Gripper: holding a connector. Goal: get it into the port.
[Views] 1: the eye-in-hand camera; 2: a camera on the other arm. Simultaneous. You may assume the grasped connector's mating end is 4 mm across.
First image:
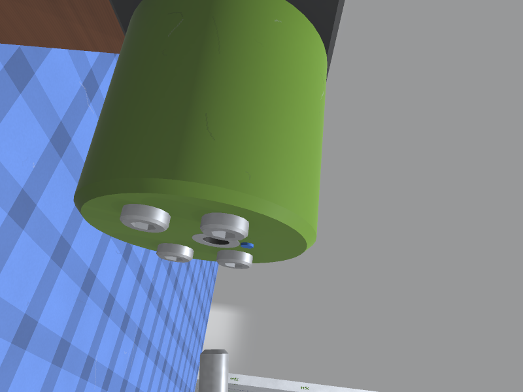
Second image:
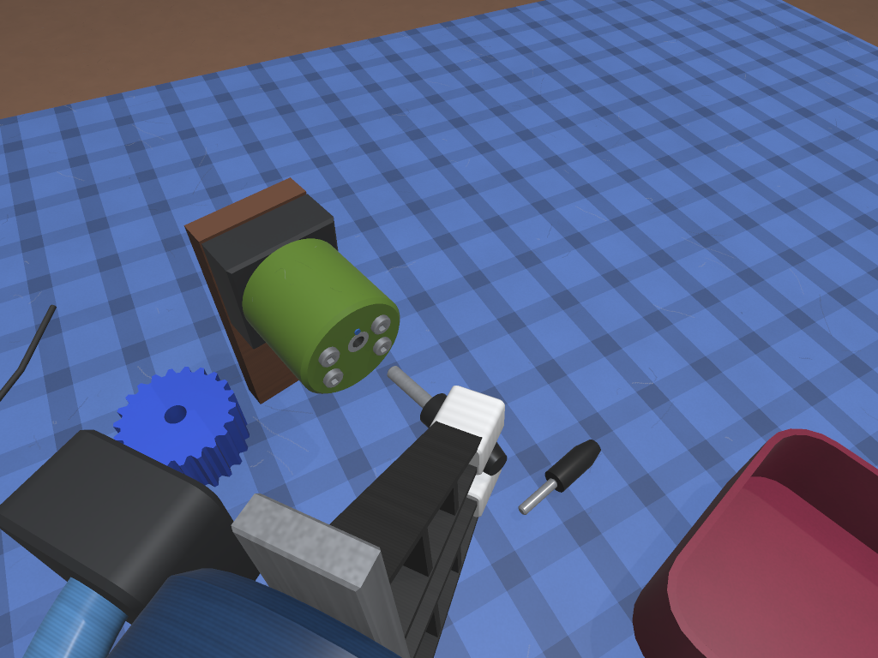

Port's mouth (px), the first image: (216,240)
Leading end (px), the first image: (214,349)
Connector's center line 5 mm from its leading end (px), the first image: (213,388)
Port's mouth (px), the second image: (358,341)
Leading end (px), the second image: (391,370)
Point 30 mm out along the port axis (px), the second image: (424,408)
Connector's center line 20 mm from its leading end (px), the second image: (438,412)
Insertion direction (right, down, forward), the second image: [-0.66, -0.60, 0.45]
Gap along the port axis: 15.7 mm
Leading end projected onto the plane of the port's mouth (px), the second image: (357,337)
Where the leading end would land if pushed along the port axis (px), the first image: (230,242)
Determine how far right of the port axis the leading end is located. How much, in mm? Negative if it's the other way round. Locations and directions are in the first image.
+2.3
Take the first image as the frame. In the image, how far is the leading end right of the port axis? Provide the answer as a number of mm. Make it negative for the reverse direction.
+2.3
